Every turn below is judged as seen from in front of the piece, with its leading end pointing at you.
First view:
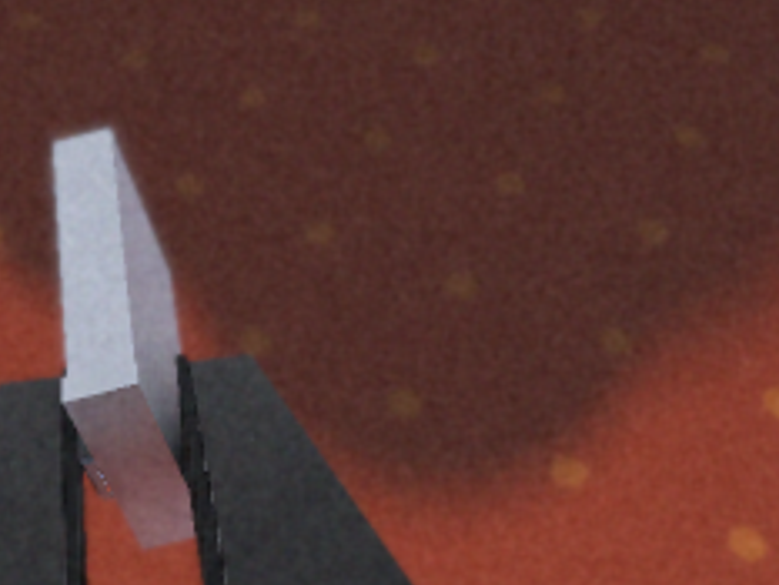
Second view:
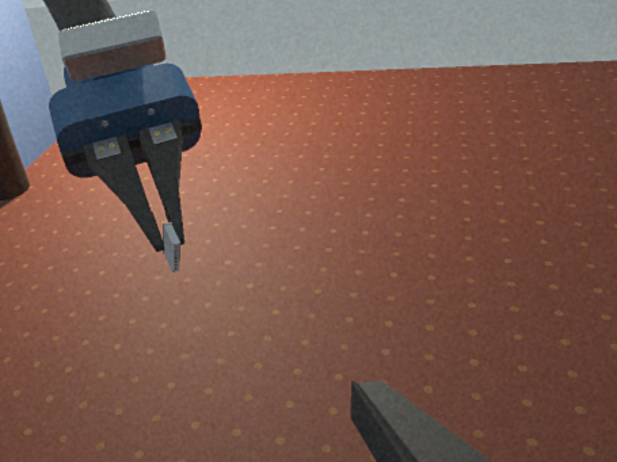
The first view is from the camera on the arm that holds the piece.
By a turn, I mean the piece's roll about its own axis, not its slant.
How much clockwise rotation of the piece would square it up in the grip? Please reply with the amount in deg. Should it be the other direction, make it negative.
-12
